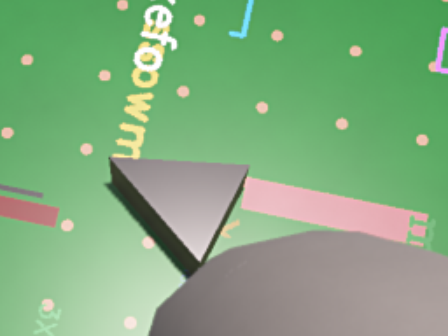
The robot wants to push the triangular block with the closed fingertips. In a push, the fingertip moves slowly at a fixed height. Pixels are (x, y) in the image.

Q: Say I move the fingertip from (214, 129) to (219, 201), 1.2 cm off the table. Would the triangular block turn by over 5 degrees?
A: Yes.
